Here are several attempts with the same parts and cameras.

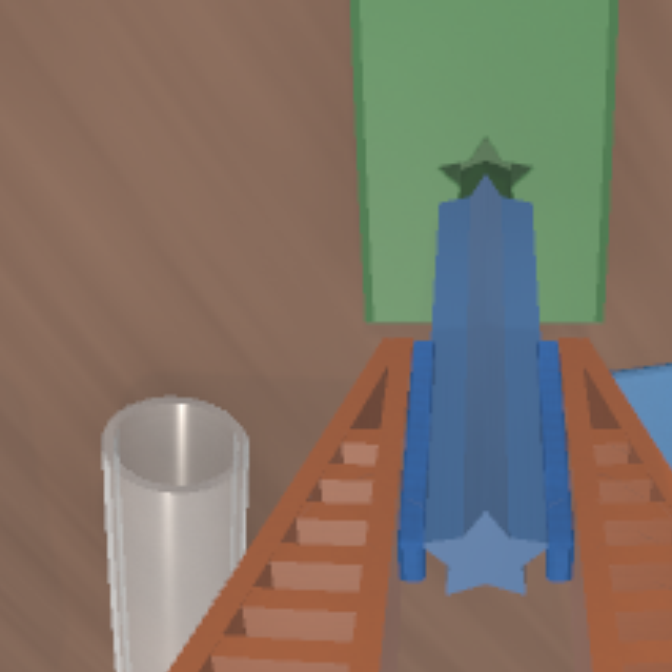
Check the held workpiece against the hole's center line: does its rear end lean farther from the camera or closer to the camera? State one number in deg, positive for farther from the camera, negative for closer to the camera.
0.0
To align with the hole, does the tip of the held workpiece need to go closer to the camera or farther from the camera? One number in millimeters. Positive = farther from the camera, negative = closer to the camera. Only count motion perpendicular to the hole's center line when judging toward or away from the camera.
0.0
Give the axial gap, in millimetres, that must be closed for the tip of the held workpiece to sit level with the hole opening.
8.2 mm

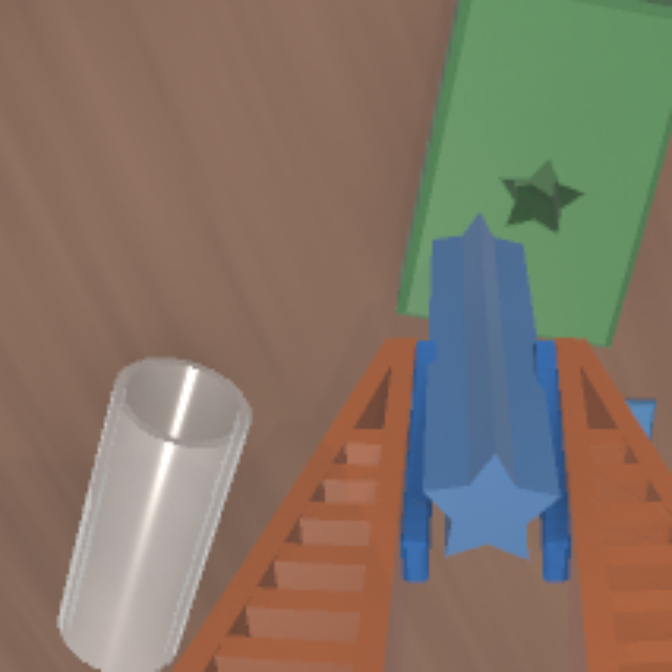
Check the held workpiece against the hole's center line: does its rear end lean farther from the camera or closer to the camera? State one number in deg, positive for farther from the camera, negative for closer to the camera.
-6.9
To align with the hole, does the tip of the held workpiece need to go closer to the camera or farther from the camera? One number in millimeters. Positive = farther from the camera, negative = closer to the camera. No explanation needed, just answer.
4.2
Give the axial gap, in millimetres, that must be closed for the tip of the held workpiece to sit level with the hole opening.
22.3 mm

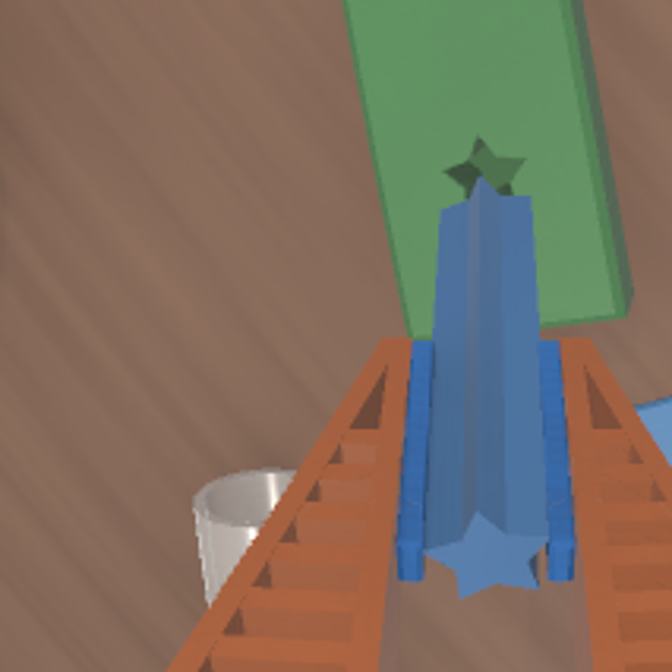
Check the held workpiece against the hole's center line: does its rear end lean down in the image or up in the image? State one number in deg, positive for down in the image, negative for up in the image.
16.7
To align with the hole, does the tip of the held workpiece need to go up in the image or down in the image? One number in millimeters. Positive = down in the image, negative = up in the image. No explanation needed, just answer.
1.1
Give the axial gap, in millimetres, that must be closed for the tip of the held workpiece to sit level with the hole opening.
23.9 mm
